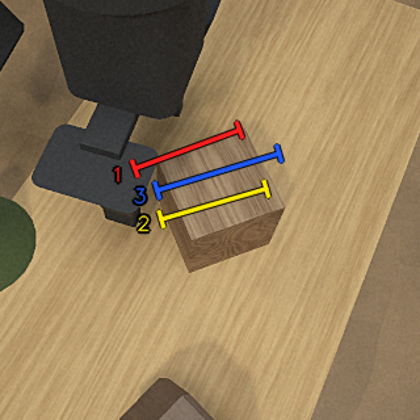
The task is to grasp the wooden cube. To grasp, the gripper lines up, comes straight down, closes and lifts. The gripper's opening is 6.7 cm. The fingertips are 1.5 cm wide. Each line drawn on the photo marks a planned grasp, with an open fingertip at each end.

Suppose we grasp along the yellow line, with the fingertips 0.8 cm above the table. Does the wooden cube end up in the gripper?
Yes.
